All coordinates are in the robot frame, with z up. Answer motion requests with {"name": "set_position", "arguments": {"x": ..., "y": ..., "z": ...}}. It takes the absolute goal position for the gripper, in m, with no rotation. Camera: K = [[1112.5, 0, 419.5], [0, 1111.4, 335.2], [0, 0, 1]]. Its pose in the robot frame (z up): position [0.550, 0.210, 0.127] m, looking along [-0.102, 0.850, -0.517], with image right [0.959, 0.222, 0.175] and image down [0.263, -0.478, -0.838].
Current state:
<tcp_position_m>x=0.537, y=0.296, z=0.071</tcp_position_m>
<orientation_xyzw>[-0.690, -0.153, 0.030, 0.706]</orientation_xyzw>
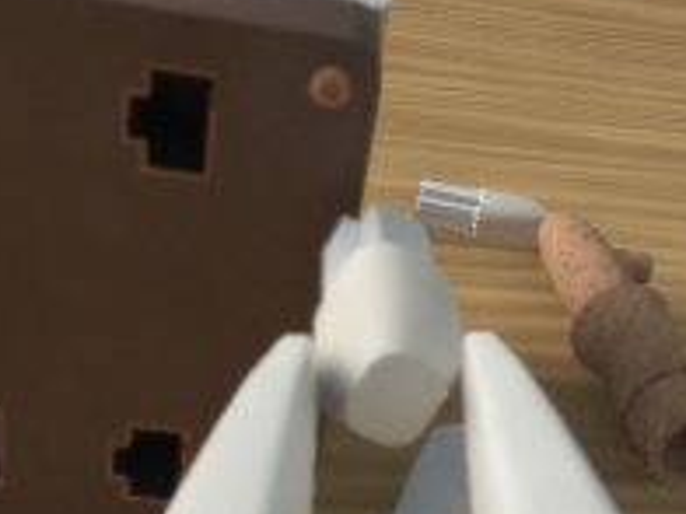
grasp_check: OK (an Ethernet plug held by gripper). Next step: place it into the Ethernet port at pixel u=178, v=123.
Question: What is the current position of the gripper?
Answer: x=0.537, y=0.296, z=0.071
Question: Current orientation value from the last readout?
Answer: [-0.690, -0.153, 0.030, 0.706]
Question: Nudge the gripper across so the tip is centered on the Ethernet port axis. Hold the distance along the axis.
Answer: {"name": "set_position", "arguments": {"x": 0.514, "y": 0.290, "z": 0.082}}
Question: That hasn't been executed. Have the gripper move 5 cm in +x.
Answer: {"name": "set_position", "arguments": {"x": 0.587, "y": 0.296, "z": 0.071}}
